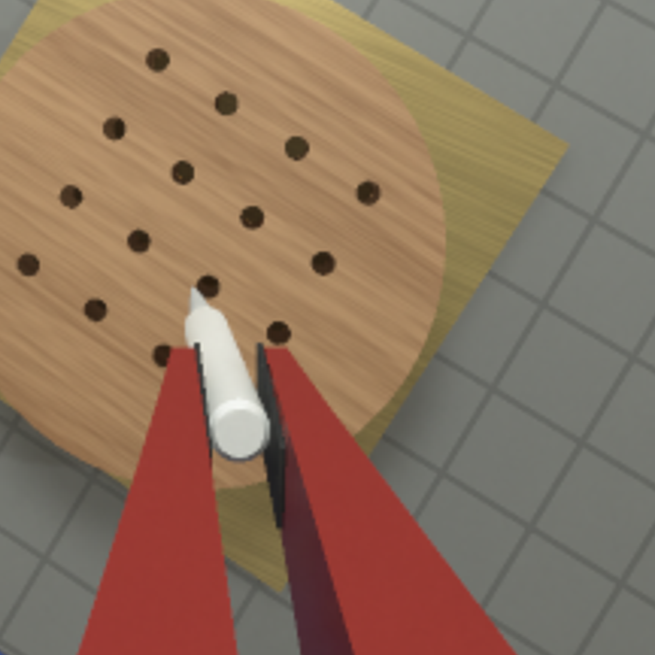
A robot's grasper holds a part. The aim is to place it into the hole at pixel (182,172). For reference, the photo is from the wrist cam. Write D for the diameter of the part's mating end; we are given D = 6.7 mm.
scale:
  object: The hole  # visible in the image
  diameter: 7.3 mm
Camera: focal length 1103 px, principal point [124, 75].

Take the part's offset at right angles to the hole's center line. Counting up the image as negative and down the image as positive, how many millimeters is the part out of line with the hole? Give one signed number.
+25.4 mm

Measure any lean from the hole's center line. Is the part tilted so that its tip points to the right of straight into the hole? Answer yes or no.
no

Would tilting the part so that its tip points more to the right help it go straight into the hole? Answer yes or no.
yes

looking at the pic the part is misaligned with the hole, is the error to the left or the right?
to the right

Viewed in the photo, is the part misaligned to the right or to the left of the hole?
Right
